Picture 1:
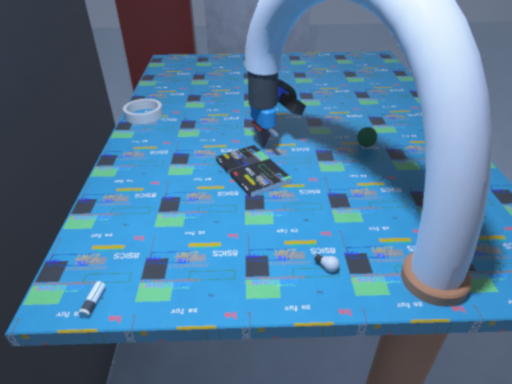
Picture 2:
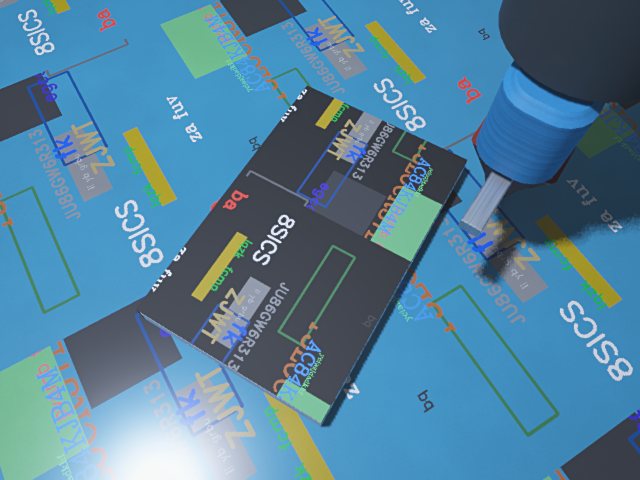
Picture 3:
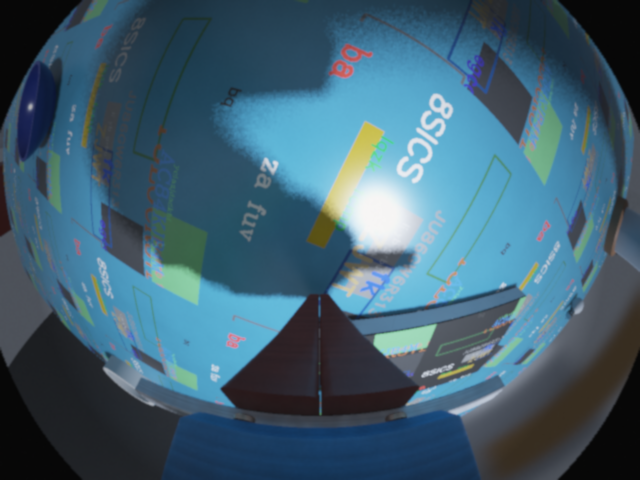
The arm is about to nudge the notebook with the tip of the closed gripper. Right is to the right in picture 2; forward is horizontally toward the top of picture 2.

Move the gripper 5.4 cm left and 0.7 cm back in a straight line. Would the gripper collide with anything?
Yes.
